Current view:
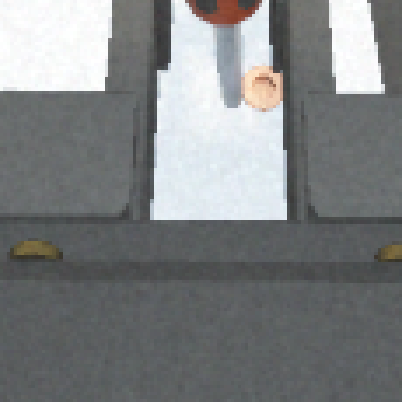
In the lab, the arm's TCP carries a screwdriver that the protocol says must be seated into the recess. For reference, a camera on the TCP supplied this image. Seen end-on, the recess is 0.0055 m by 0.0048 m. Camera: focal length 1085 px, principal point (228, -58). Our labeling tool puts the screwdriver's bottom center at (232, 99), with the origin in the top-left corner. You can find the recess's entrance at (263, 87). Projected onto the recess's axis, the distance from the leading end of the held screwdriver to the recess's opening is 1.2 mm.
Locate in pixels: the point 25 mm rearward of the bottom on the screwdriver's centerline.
(230, 69)
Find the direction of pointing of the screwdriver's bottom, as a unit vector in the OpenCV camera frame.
[0.02, 0.35, 0.94]
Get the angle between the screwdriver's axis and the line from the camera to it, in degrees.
13
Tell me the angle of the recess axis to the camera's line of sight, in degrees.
13
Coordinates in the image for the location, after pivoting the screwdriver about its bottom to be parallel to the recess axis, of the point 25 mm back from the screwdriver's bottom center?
(234, 70)
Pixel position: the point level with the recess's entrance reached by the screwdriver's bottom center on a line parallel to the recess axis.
(232, 100)
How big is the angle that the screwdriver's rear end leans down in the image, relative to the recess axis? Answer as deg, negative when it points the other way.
-1
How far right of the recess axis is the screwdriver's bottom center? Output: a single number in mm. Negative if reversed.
-6
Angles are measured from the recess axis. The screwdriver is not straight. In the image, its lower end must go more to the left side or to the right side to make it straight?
left
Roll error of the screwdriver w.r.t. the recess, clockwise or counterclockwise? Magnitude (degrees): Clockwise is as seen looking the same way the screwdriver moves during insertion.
Can't tell exactly from this view: somewhere between 34° clockwise and 3° counterclockwise. I'd look again from closer, or from another side.
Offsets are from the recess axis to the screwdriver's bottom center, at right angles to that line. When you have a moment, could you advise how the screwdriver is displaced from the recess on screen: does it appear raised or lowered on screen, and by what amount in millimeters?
Lowered, 3 mm
